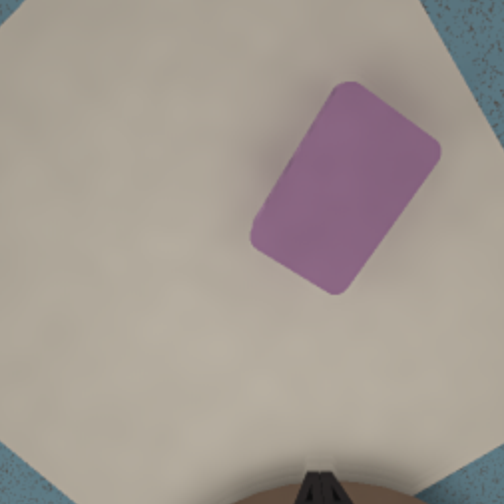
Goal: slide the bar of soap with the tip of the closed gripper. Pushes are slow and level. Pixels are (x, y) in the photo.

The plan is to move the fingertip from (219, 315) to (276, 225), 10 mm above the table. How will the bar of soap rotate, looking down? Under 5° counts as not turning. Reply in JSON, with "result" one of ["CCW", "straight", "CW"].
{"result": "CW"}
